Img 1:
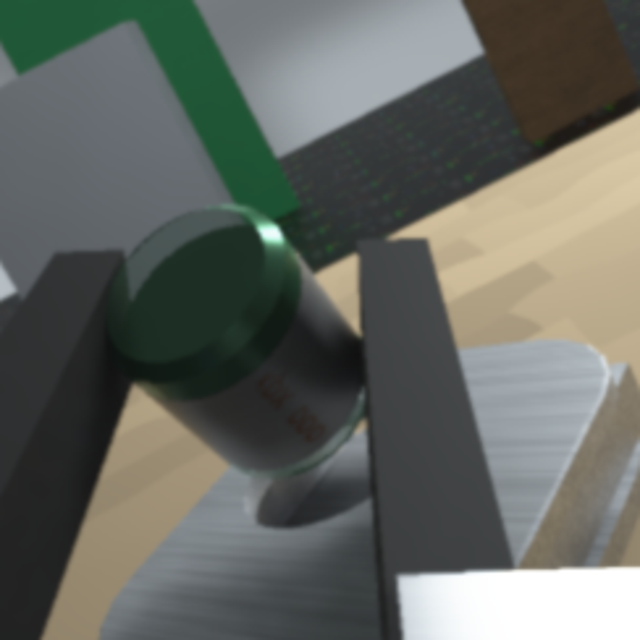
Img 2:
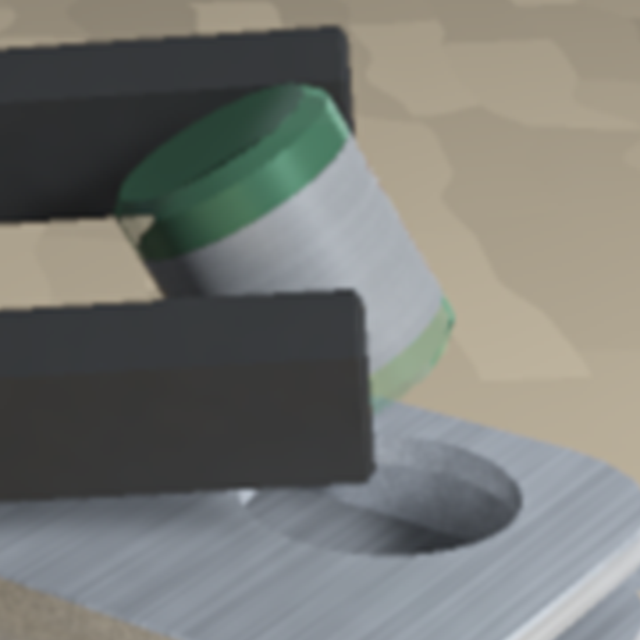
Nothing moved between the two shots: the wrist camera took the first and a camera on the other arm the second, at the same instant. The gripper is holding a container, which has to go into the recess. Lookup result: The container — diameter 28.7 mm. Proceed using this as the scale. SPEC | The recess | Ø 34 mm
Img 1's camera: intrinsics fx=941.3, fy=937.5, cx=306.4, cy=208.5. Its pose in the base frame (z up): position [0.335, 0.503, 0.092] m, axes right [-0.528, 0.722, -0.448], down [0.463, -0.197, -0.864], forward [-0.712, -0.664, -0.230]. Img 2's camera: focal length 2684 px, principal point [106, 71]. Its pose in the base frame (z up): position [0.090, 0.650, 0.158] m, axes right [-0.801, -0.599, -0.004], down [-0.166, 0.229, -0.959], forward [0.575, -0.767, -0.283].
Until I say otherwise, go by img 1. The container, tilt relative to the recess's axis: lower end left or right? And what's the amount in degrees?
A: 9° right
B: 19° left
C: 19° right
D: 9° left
A
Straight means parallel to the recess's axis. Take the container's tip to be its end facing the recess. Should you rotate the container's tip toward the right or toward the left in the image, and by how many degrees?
Toward the left, 9°
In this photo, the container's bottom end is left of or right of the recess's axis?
Left
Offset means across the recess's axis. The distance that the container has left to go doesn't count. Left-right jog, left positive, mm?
-1.2 mm
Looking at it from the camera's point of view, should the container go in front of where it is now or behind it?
behind
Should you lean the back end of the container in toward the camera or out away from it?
away
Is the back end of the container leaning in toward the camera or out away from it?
toward
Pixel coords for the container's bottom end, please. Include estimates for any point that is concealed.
[293, 398]
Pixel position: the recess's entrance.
[335, 457]
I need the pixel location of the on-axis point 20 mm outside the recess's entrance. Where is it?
[280, 357]
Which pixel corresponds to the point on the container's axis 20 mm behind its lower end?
[234, 335]
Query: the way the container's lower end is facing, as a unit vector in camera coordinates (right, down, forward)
[0.42, 0.60, 0.68]
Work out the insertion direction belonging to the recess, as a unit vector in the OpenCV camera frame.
[0.45, 0.86, 0.23]
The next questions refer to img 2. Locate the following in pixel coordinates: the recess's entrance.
[380, 492]
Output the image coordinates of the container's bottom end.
[356, 382]
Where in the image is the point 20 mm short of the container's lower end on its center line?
[273, 244]
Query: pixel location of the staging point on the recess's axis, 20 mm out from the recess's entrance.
[384, 337]
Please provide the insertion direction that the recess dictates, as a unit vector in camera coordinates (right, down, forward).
[0.00, 0.96, 0.28]
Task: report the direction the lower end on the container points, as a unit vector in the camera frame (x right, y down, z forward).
[0.51, 0.84, 0.20]
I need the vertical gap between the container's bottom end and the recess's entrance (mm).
13.9
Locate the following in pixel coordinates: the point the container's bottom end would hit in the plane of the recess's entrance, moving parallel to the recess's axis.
[353, 490]
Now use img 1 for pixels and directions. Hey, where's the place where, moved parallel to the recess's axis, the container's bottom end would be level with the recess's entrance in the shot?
[332, 468]
